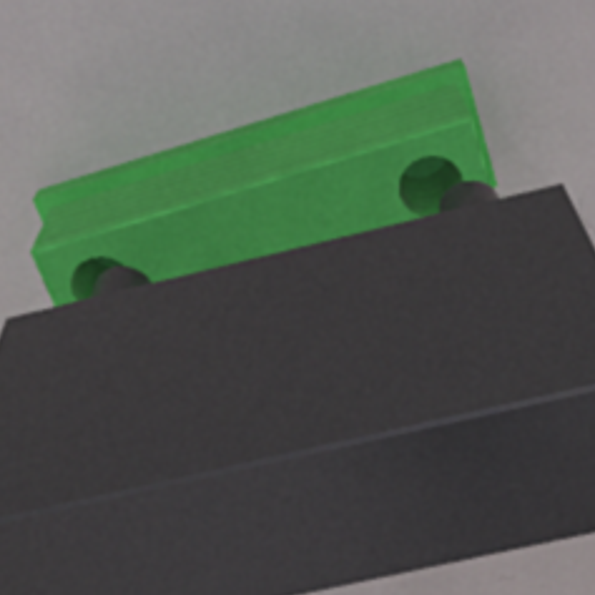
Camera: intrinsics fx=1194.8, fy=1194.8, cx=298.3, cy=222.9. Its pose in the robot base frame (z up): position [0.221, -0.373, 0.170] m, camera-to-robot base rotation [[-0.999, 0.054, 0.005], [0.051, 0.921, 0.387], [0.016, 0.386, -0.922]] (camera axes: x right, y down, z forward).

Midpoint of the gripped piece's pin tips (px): (294, 249)
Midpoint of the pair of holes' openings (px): (264, 236)
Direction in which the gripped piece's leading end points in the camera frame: [-0.01, -0.45, 0.89]
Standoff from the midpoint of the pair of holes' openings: 0.0051 m
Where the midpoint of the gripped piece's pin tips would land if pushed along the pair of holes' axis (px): (293, 234)

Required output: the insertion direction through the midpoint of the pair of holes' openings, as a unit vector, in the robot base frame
[0.00, 0.00, -1.00]

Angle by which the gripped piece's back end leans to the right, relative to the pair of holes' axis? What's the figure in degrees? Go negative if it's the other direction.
0

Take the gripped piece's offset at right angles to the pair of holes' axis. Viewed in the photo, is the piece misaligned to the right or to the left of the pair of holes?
Right

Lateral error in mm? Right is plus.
4.0 mm

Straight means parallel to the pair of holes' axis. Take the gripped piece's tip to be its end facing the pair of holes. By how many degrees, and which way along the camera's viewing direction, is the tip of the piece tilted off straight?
4° toward the camera

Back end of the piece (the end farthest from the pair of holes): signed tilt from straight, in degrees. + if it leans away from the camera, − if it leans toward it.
4°

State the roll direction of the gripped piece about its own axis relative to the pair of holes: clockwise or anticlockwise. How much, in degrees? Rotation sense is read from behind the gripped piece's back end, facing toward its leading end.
3° clockwise

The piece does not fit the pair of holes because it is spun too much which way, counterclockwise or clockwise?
clockwise

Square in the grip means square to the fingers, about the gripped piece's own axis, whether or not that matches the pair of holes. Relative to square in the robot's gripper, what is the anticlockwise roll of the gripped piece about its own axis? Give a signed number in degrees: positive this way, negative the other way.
+15

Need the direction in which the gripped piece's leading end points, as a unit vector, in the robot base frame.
[-0.01, -0.07, -1.00]

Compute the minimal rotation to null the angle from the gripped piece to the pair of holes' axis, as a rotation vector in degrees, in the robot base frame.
[4, 0, 0]
